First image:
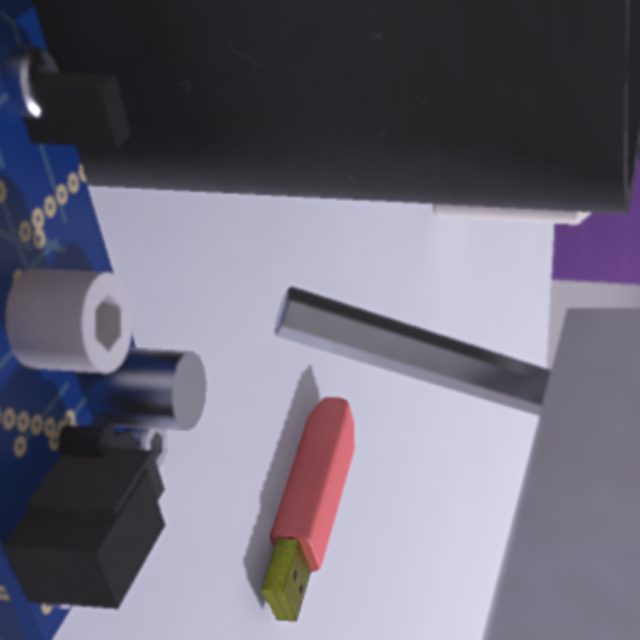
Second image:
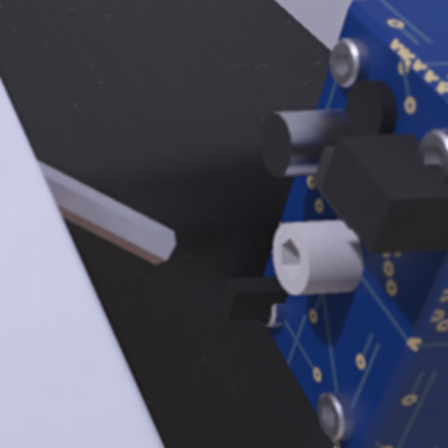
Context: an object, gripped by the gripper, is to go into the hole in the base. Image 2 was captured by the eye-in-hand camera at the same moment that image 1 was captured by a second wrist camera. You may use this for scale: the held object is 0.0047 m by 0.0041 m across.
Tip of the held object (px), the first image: (280, 310)
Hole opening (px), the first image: (108, 322)
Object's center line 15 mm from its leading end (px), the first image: (439, 359)
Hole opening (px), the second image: (290, 258)
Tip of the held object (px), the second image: (166, 248)
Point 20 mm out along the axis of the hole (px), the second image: (131, 267)
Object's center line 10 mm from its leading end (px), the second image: (98, 213)
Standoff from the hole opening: 14.4 mm
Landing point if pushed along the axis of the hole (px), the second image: (278, 242)
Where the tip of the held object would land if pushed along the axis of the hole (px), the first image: (123, 300)
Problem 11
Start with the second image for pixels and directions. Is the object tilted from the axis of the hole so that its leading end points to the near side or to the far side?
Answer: Far side
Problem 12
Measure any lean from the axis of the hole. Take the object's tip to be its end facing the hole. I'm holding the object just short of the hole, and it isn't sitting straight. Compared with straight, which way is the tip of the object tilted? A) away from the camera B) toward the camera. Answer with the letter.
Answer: A
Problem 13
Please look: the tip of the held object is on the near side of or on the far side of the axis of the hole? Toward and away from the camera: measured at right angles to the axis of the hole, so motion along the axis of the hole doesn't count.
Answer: Far side
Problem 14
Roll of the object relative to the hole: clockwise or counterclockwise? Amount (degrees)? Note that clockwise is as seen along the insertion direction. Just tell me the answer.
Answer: 3 deg clockwise
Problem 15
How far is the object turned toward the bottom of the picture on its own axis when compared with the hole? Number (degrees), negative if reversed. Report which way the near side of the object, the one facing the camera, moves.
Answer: +3
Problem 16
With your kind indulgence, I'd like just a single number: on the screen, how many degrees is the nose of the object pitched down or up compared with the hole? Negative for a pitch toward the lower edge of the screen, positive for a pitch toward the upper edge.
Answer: -28°
